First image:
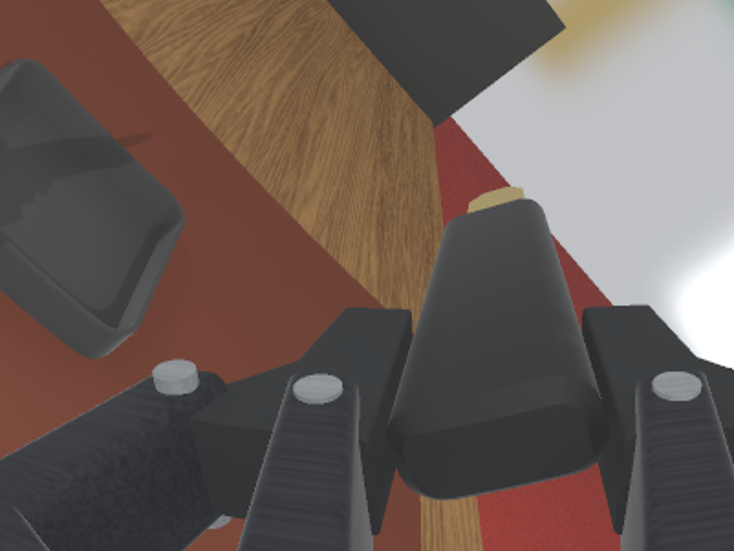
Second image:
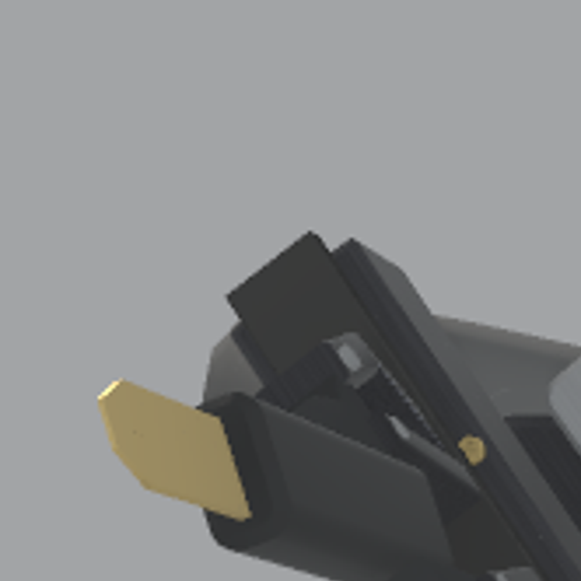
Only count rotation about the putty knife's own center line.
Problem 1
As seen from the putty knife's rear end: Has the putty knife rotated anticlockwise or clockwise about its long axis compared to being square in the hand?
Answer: anticlockwise
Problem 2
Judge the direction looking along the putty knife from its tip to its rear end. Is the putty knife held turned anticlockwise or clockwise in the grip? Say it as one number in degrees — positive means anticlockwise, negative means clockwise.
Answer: -16
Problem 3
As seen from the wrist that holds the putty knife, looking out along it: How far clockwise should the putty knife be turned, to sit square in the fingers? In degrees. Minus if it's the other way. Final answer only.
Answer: 16
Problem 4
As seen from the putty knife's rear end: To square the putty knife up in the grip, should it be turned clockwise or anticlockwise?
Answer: clockwise
